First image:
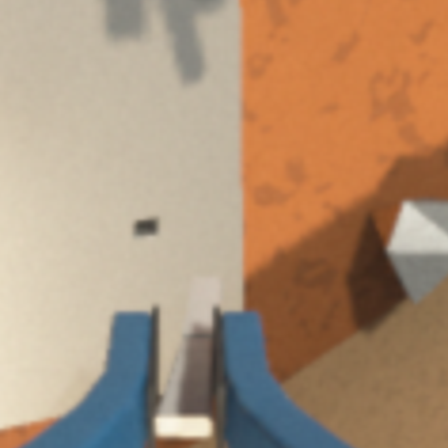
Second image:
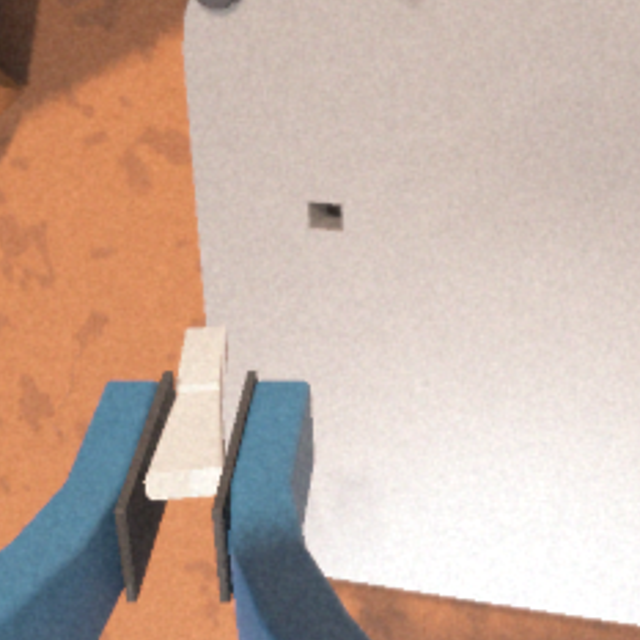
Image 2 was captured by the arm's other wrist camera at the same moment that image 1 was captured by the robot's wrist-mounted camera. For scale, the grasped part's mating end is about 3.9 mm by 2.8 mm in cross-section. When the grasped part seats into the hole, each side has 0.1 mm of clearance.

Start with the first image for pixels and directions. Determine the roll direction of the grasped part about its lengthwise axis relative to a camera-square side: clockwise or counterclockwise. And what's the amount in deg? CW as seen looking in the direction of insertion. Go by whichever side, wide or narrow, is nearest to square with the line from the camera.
Unclear from this view: somewhere between 16.0° clockwise and 26.0° counterclockwise. I'd look again from closer, or from another side.
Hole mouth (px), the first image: (146, 228)
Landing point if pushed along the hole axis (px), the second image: (327, 255)
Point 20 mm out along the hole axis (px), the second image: (247, 266)
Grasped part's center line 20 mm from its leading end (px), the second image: (195, 419)
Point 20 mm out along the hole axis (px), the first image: (186, 284)
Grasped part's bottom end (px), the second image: (207, 339)
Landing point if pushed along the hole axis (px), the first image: (145, 202)
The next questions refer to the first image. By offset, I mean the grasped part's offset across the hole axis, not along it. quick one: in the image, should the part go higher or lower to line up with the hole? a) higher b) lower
b
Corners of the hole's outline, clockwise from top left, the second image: (308, 202), (340, 205), (342, 230), (309, 227)
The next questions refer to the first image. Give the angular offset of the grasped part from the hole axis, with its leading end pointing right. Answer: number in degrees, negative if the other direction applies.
24.8
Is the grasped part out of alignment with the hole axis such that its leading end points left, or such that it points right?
Right
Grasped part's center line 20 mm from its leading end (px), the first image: (193, 363)
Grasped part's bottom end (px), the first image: (207, 286)
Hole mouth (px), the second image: (325, 216)
